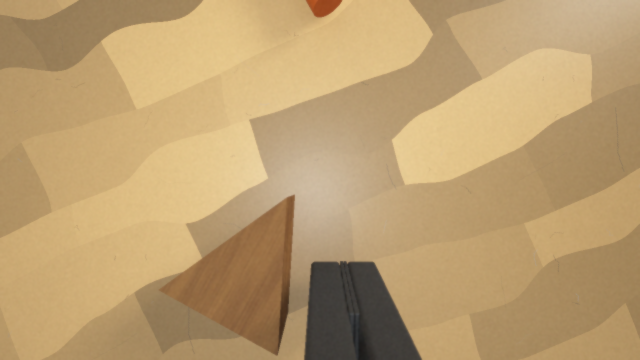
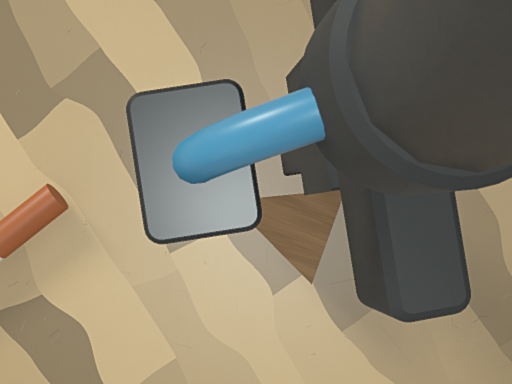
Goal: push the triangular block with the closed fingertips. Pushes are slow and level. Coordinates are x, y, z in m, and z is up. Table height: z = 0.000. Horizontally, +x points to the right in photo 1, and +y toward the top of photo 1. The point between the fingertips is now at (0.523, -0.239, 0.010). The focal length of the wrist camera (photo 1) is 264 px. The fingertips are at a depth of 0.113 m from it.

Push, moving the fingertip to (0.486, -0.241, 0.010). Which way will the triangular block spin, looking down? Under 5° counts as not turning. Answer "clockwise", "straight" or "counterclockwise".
clockwise

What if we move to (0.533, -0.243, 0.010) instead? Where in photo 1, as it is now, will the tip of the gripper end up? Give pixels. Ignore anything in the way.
(366, 293)
